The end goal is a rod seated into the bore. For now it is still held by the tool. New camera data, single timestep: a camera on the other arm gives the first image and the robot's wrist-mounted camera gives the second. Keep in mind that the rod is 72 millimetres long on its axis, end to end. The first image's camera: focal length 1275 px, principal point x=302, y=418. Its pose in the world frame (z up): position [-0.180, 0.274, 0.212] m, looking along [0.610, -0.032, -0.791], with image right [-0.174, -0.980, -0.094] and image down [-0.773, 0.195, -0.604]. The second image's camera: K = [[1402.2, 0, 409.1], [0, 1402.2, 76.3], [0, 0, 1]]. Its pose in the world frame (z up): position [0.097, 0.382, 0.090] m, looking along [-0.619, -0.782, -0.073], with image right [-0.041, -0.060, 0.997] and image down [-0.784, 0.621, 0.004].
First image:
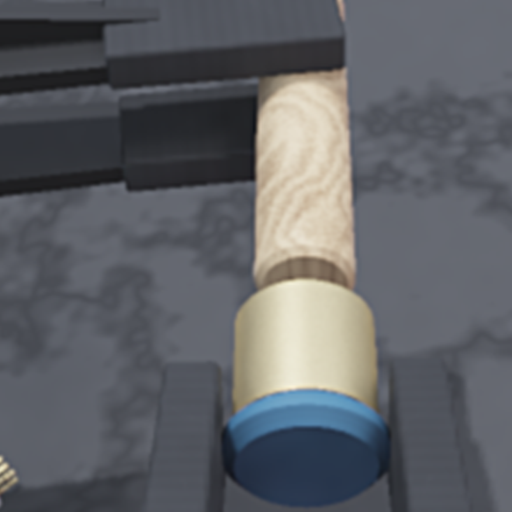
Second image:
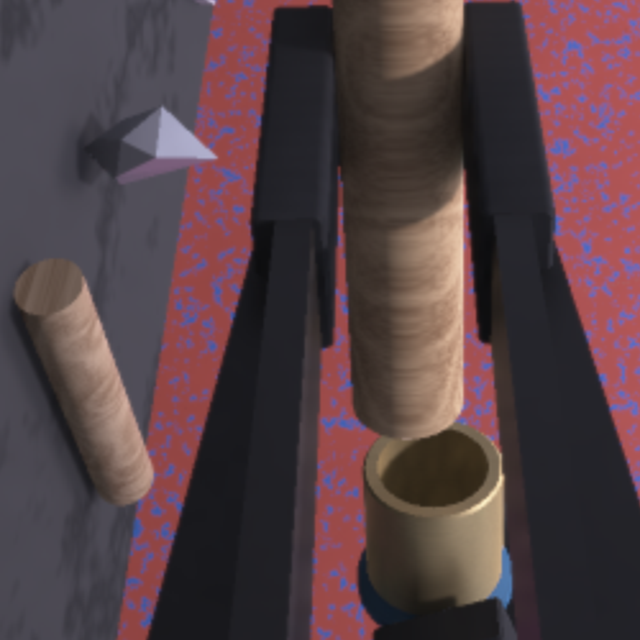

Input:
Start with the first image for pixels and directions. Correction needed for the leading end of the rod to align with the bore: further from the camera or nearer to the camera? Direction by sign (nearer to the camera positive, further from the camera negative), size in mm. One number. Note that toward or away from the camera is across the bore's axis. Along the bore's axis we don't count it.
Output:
3.2
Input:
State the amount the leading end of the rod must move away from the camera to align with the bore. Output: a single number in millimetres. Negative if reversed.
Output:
-3.2
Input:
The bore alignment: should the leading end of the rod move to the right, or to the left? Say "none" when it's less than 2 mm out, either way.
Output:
none
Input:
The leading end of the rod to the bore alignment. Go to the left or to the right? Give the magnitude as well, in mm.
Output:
0.2 mm left
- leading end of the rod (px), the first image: x=305, y=285
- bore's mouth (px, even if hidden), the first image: x=304, y=325
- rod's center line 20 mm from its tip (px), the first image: x=303, y=190
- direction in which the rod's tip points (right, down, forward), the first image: [0.01, 0.80, -0.60]
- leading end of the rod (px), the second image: x=407, y=406
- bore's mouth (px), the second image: x=433, y=465
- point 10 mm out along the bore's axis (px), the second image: x=432, y=409
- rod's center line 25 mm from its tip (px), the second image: x=403, y=252
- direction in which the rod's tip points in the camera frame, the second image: [0.02, 0.88, 0.48]
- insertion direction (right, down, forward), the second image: [0.02, 0.88, 0.48]
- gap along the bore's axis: 10.5 mm
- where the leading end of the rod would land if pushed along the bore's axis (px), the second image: x=409, y=465
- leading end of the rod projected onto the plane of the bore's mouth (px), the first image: x=306, y=340
